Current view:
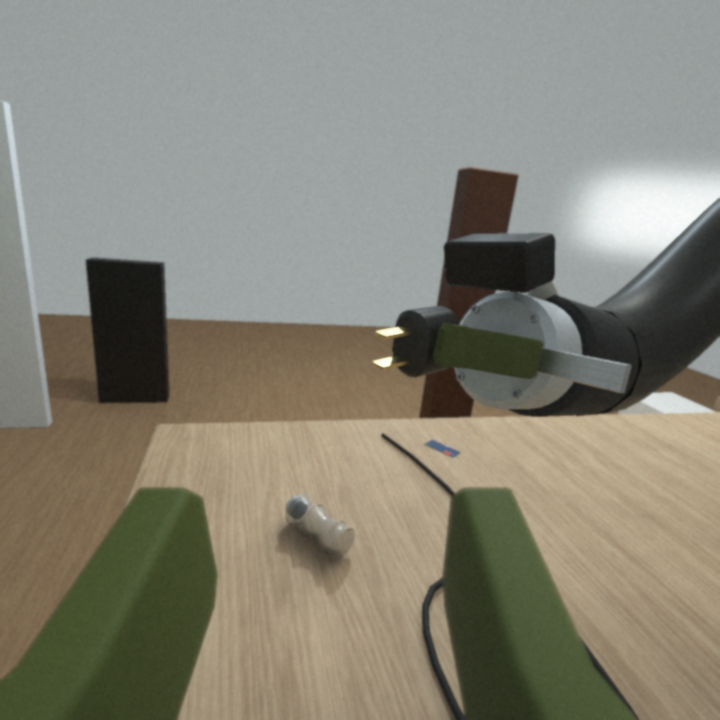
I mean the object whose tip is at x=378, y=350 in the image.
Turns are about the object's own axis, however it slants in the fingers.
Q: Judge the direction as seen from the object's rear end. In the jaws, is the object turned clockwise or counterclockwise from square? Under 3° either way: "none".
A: counterclockwise
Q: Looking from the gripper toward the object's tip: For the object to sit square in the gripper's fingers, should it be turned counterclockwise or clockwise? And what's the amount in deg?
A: clockwise, 6°
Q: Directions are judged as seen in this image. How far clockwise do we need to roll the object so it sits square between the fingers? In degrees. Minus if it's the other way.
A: -6
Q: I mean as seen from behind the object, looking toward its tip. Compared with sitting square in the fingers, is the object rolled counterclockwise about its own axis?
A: yes
